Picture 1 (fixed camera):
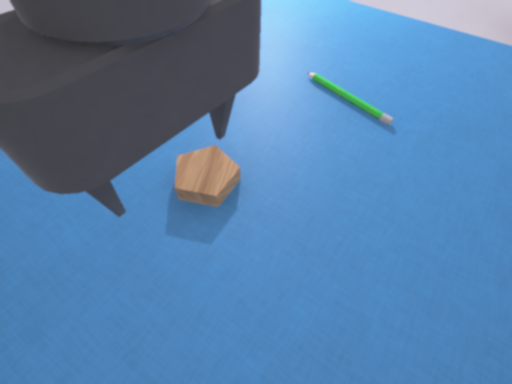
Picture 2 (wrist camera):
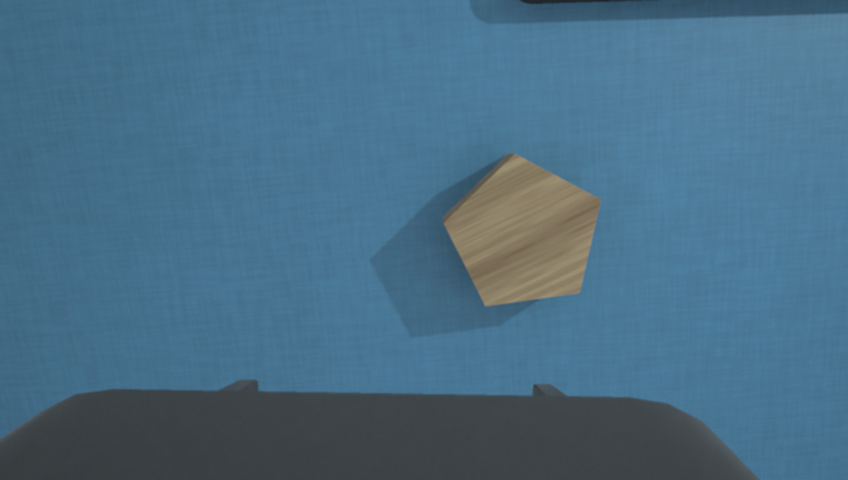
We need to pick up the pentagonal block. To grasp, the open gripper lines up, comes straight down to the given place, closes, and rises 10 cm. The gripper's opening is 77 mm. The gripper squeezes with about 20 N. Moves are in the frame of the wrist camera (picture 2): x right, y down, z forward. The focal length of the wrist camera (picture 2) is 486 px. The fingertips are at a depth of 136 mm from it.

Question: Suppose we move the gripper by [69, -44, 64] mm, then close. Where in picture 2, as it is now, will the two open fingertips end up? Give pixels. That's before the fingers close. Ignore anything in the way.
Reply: [478, 233] and [666, 235]

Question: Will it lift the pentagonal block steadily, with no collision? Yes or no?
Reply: No

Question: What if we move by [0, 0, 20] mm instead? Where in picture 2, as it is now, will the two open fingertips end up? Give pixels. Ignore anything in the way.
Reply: [279, 368] and [518, 371]

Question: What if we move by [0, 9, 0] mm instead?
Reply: [258, 420] and [532, 424]
